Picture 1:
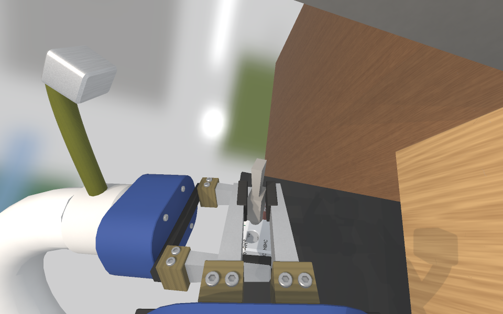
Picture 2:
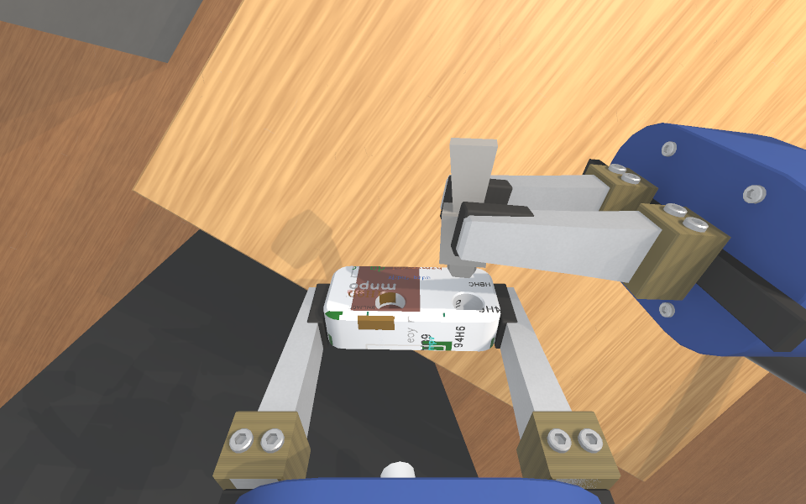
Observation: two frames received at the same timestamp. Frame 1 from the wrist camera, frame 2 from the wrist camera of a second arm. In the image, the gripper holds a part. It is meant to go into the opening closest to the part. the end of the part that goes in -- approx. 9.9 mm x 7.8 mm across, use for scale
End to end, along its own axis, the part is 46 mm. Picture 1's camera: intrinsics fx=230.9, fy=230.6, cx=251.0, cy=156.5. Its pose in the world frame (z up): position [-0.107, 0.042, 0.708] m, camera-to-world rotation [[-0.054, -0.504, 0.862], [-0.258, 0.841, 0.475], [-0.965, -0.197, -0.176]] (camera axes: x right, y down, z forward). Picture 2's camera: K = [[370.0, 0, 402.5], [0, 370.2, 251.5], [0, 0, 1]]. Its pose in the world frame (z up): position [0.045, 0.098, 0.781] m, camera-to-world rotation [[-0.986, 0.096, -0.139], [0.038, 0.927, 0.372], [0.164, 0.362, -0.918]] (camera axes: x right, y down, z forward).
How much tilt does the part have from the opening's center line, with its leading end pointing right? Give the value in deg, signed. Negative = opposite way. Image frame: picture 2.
+1.0
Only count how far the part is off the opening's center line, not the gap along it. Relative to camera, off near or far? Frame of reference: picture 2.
Far
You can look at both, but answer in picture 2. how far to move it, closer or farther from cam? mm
closer, 1 mm
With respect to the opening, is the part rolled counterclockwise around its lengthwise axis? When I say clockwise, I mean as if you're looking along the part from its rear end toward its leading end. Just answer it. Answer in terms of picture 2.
No
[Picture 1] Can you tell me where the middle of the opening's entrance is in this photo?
(251, 236)
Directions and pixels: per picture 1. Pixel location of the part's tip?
(255, 221)
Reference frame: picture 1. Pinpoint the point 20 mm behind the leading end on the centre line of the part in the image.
(256, 198)
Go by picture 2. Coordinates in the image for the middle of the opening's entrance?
(468, 302)
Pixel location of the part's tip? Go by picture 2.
(461, 274)
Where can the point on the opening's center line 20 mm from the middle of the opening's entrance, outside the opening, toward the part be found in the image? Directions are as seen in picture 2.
(474, 257)
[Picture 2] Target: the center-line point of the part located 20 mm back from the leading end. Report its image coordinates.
(465, 223)
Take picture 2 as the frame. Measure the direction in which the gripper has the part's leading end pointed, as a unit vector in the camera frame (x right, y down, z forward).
[0.01, 0.83, 0.56]
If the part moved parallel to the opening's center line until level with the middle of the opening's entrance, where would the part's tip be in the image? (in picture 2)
(458, 298)
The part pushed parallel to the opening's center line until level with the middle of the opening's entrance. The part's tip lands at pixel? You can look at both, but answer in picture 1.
(254, 232)
